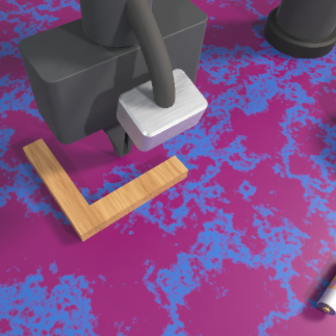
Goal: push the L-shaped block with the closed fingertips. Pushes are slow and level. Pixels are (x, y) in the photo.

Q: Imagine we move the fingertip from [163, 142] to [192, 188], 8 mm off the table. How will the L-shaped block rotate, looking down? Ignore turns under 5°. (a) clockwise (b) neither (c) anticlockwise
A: a
